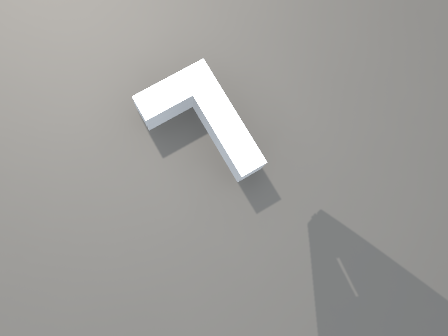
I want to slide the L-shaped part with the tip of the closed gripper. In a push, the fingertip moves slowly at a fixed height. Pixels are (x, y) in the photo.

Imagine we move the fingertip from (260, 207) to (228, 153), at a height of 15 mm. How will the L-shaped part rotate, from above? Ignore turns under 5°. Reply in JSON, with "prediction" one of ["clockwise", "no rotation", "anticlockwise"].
{"prediction": "no rotation"}
